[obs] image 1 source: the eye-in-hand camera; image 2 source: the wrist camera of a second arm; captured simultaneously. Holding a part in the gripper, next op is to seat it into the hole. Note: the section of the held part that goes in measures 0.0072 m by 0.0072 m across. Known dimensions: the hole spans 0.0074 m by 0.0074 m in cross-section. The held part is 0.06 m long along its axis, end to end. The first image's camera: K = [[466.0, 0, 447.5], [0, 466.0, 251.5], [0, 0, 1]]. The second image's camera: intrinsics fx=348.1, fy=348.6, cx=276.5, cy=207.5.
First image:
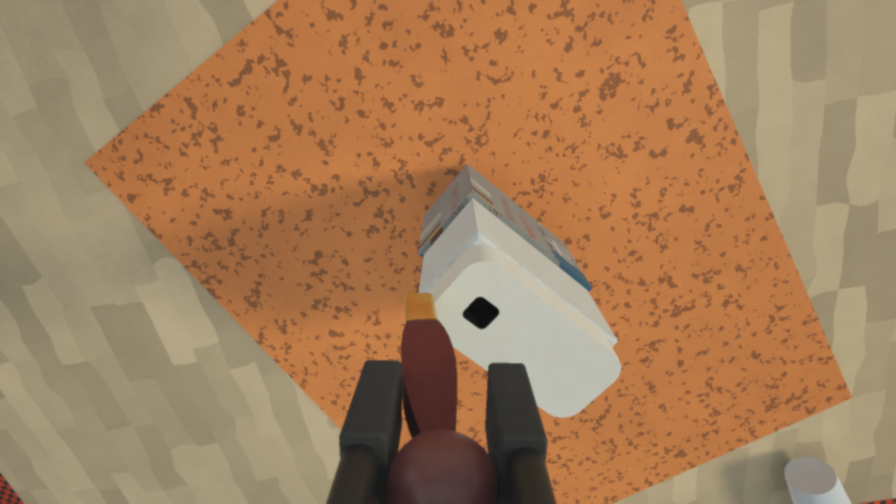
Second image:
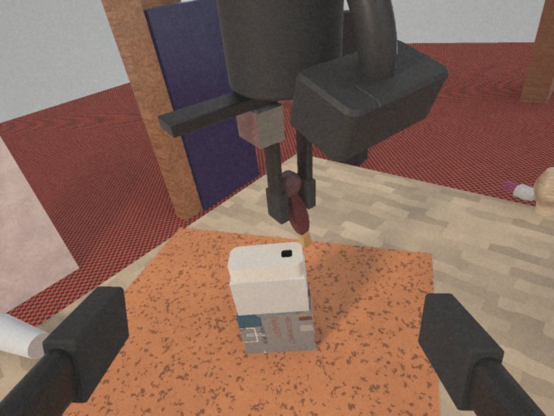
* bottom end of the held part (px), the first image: [418, 304]
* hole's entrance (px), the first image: [480, 313]
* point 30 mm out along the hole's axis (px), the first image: [490, 389]
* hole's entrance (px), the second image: [286, 253]
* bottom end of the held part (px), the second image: [306, 243]
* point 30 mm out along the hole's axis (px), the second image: [281, 219]
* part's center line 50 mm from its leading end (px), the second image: [289, 186]
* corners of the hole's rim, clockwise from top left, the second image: [281, 250], [291, 249], [292, 256], [281, 257]
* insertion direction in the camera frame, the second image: [0.13, 0.83, 0.55]
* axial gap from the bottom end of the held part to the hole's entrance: 1.4 mm
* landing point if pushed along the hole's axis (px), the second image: [306, 245]
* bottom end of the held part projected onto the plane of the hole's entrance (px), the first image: [419, 302]
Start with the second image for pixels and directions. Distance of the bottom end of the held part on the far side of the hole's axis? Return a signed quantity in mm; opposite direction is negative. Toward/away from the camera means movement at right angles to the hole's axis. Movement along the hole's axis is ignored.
6.6
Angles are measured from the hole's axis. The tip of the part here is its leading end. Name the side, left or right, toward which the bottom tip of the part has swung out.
right
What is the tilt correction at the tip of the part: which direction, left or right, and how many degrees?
Left, 7°
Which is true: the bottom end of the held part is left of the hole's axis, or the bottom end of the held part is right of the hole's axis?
right
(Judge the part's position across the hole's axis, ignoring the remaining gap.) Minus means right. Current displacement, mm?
-14.5 mm
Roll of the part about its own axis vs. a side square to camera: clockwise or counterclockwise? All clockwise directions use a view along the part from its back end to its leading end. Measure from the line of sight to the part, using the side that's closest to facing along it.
counterclockwise
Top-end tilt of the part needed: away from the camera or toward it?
The top end needs tilting 2° away from the camera.
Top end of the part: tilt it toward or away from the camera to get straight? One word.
away
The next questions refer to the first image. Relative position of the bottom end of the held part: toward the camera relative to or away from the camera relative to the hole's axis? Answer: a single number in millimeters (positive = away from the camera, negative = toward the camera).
-3.1
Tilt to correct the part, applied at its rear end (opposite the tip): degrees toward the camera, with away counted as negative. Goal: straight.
2°
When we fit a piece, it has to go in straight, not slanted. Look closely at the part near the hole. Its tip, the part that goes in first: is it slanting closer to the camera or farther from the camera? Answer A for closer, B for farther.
A
